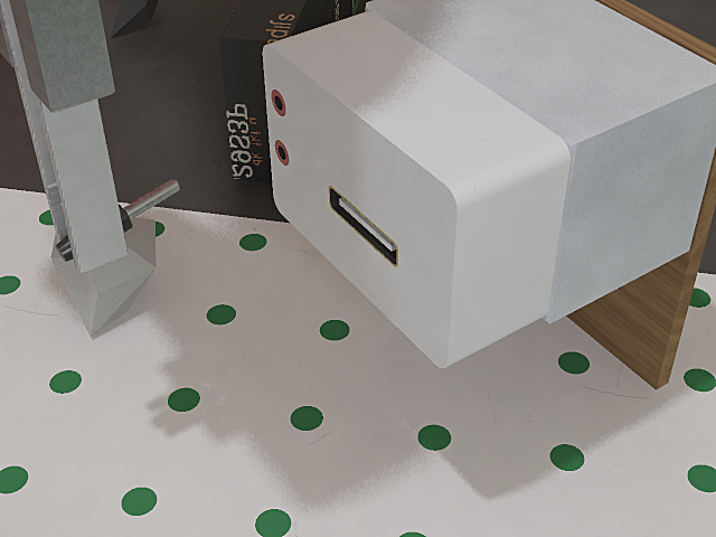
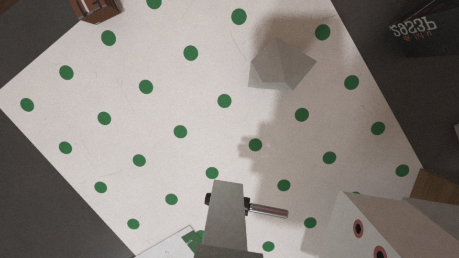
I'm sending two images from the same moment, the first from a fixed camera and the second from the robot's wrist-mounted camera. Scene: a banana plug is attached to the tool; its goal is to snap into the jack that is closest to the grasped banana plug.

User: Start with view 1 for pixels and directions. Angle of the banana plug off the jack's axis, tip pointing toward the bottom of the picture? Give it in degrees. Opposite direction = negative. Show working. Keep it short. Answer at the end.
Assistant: Tip at (177, 183)
30 mm back along its center line: (88, 237)
If it were straight, that would be at (80, 220)
The difference has a component of 18.6 px toward the bottom of the picture
At about 3.6 px/mm, that's 18.6 / 3.6 = 5.2 mm
Its tail end leans asin(5.2 / 30) = 10° that way, so its tip points toward the top of the picture
So: -10

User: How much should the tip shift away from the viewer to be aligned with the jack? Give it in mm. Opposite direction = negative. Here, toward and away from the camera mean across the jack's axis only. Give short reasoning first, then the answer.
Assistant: View 1: tip at (177, 183), jack at (282, 152)
View 2: tip at (288, 214), jack at (358, 228)
Let g be the gap along the axis, d the offset away from view 1's camera, and s the offset downward in view 1
s ≈ -2.4 mm
In view 1 it looks 31.6 mm out along the axis: 0.92 g + 0.4 d = 31.6
In view 2 it looks -1.3 mm across the axis (down is positive): -0.99 d + 0.1 s = -1.3
Solving: g = 33.9 mm, d = 1.1 mm
So: -1.1

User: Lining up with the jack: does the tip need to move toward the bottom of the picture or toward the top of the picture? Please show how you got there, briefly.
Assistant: Tip at (177, 183), jack at (282, 152)
Gap along the axis ≈ 34.0 mm
Pushed straight in, it lands at (277, 145)
Its miss has a component of 8.0 px toward the top of the picture
Scale that way ≈ 3.32 px/mm
Offset = 8.0 / 3.32 = 2.4 mm
So: down

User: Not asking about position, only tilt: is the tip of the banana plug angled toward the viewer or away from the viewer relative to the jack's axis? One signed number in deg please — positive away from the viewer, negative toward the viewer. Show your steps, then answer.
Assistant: If it were straight, the banana plug would be seen about 72° from end-on
It's seen about 76° from end-on
Its tail end leans 76 - 72 = 4° away from the viewer, so its tip points toward the viewer
So: -4

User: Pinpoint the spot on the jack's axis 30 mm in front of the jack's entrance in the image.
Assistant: (193, 186)

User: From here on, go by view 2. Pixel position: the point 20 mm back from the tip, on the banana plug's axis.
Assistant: (244, 206)

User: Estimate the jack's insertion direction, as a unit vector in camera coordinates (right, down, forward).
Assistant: [0.99, 0.16, 0.02]

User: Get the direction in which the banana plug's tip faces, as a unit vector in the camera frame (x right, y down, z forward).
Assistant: [0.98, 0.14, -0.16]

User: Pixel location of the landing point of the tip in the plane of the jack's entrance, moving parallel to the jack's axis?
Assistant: (361, 226)

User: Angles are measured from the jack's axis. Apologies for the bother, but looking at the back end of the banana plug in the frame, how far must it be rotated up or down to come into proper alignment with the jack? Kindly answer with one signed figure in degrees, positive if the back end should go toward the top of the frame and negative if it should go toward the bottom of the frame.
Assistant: -2°

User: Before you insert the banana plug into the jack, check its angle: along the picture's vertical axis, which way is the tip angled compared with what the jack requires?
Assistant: Down
